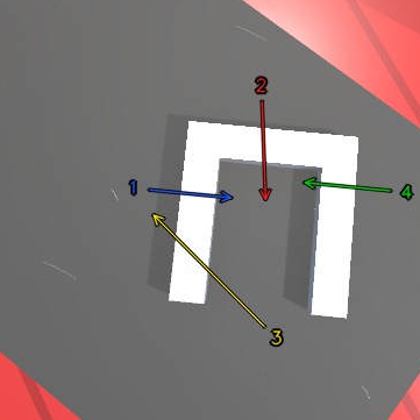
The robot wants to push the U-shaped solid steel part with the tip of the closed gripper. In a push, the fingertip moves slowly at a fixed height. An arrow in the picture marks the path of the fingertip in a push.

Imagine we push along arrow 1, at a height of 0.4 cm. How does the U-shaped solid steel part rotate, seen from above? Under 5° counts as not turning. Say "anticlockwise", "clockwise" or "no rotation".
no rotation

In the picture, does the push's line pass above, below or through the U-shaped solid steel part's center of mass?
Through it

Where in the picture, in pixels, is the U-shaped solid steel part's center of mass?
(266, 201)

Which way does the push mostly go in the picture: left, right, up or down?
right

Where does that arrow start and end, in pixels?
From (149, 189) to (230, 197)
